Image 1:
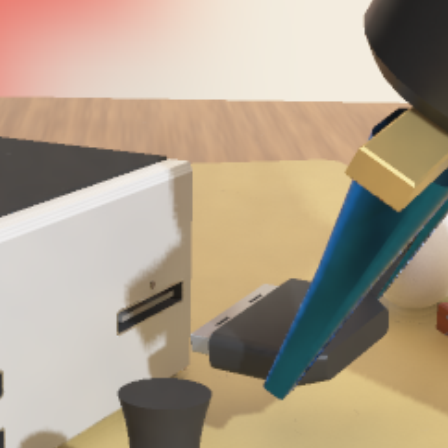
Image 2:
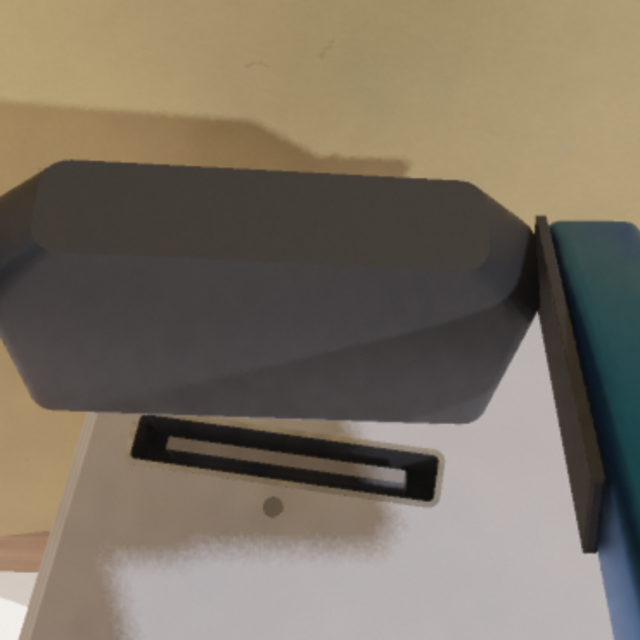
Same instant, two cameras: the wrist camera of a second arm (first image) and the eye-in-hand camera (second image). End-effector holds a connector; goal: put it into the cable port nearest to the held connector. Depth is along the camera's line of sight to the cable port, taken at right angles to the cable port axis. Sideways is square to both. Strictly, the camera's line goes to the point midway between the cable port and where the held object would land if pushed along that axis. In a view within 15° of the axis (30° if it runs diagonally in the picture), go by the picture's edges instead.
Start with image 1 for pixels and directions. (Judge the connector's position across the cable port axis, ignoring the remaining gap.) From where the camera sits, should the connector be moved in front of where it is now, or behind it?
behind

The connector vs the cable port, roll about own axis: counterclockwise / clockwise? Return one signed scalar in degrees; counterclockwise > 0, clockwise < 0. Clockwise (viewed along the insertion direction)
9

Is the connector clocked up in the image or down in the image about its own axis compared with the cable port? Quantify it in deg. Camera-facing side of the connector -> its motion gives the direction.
down, 9°

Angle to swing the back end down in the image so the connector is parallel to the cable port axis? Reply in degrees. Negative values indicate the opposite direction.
-2

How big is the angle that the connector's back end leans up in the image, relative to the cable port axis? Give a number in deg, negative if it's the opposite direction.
-2

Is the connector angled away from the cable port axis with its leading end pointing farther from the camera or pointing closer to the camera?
farther

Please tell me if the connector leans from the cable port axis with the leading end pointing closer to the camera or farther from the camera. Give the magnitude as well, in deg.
farther, 7°
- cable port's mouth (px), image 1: (151, 306)
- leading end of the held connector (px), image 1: (228, 316)
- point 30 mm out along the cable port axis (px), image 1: (270, 325)
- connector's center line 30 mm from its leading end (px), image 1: (346, 340)
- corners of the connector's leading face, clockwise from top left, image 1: (189, 333), (264, 282), (265, 300), (191, 351)
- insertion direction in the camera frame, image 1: [-0.91, -0.16, 0.39]
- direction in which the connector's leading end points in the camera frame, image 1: [-0.84, -0.19, 0.50]
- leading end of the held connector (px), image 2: (263, 395)
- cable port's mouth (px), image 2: (283, 457)
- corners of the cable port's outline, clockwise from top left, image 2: (141, 413), (439, 456), (433, 502), (128, 458)
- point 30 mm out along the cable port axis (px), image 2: (242, 339)
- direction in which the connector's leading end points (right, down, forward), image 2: [-0.11, 0.49, 0.86]
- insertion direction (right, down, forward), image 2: [0.02, 0.51, 0.86]
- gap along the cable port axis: 2.0 cm
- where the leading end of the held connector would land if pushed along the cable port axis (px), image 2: (288, 465)
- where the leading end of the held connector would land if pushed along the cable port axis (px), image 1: (150, 303)
